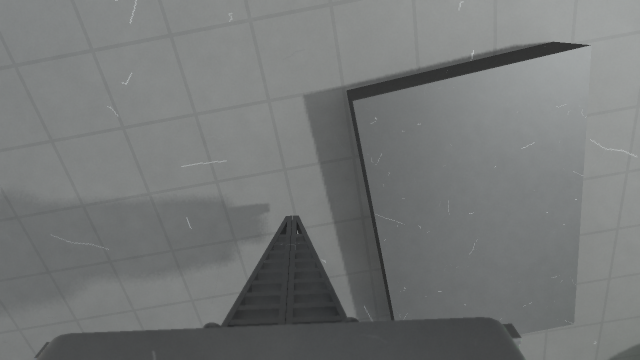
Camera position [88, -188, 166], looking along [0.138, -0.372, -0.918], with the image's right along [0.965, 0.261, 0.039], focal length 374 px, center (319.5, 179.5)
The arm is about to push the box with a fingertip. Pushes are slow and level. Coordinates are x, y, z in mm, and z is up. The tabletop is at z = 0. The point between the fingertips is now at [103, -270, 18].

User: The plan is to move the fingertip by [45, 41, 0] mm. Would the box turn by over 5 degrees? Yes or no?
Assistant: Yes
